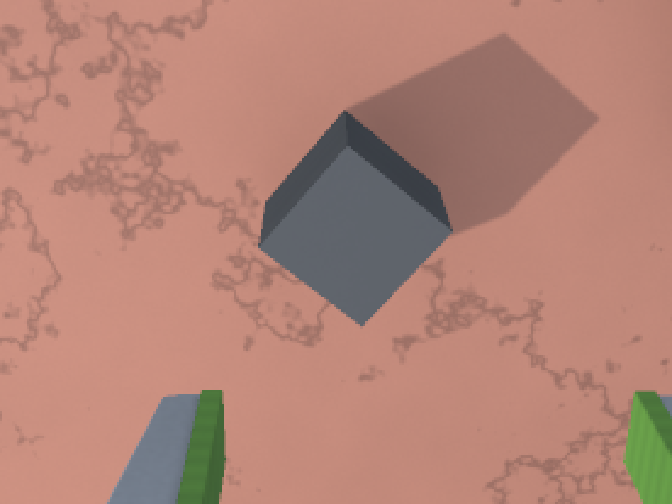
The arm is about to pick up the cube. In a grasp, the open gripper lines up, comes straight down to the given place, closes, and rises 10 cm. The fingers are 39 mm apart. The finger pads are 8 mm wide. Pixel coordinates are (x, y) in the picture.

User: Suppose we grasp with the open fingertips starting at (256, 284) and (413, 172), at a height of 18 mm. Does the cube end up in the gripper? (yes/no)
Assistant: yes
